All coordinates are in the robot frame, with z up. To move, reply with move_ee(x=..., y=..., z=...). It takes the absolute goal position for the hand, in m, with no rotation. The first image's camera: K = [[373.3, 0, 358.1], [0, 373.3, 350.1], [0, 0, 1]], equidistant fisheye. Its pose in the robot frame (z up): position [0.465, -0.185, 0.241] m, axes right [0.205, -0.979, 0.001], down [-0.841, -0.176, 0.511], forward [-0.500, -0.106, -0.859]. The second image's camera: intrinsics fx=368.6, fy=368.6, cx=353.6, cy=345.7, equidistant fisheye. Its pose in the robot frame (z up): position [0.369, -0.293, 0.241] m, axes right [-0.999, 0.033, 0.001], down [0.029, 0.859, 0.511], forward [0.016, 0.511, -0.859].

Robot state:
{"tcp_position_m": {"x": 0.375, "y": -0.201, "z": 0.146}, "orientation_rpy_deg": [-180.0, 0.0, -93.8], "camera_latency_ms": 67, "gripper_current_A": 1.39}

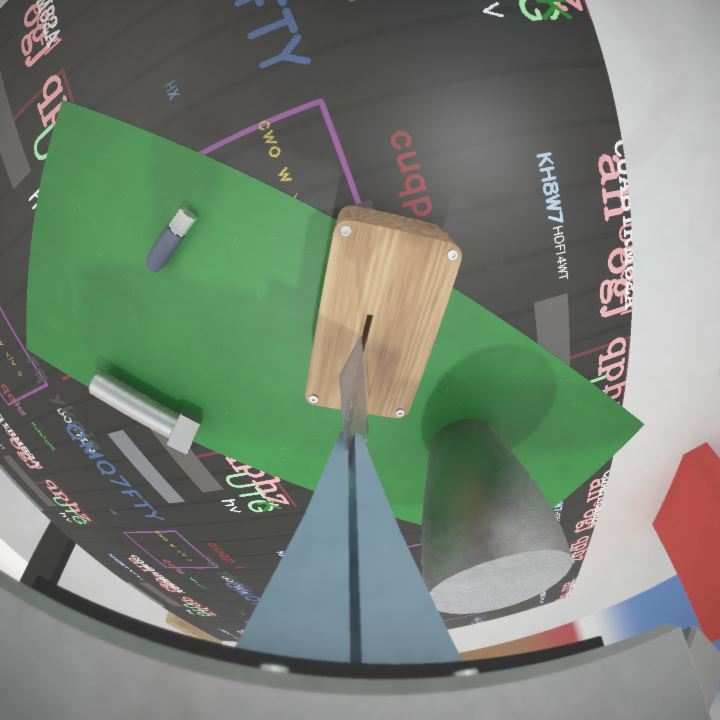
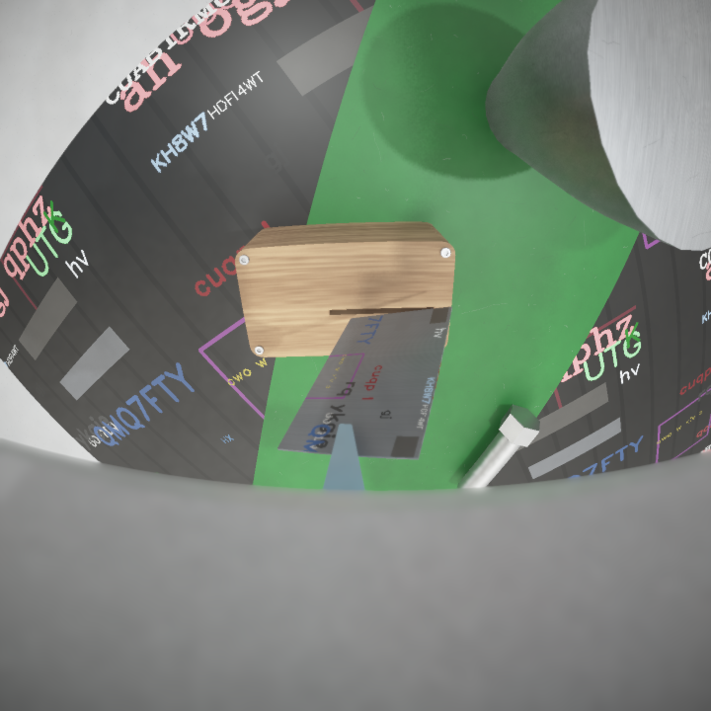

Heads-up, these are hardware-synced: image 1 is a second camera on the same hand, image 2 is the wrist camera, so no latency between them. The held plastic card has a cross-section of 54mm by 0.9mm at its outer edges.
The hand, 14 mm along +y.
move_ee(x=0.375, y=-0.187, z=0.146)
